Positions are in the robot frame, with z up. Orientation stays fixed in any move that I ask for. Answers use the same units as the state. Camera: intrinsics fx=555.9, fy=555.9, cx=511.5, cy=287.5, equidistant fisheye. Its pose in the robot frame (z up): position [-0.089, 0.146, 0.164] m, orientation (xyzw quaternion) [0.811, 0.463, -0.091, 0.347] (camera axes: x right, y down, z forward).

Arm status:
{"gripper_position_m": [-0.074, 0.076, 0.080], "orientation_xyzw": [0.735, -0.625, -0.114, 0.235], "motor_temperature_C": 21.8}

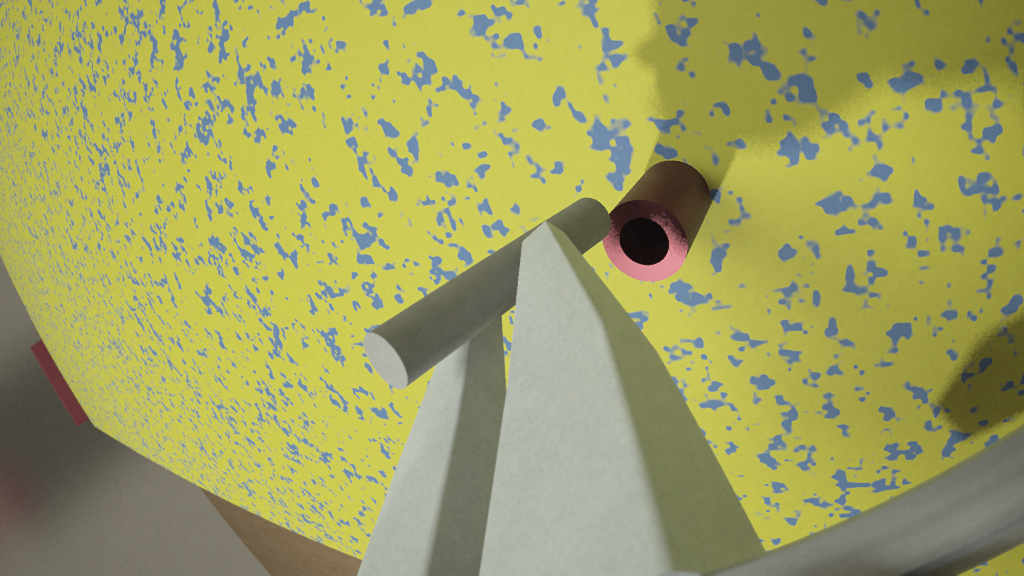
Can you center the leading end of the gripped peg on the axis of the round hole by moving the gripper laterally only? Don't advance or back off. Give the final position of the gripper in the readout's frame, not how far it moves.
[-0.061, 0.079, 0.080]
